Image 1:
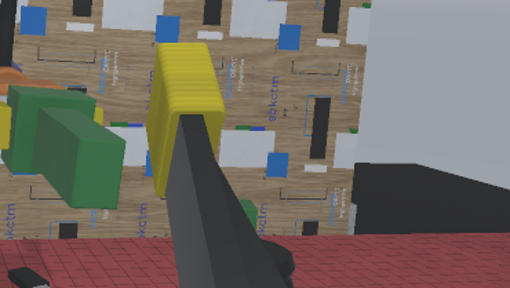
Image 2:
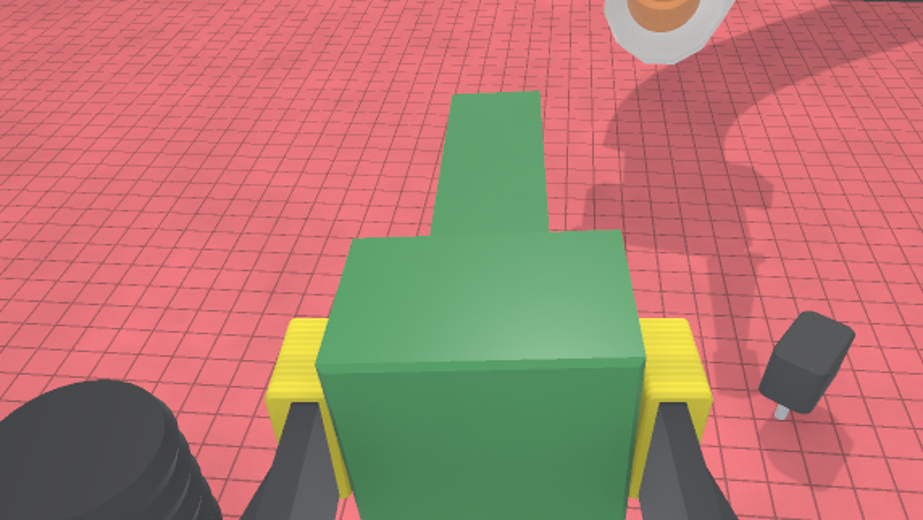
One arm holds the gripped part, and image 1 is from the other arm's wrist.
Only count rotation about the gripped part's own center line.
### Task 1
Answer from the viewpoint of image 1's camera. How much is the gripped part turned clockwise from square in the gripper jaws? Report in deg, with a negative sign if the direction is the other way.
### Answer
3
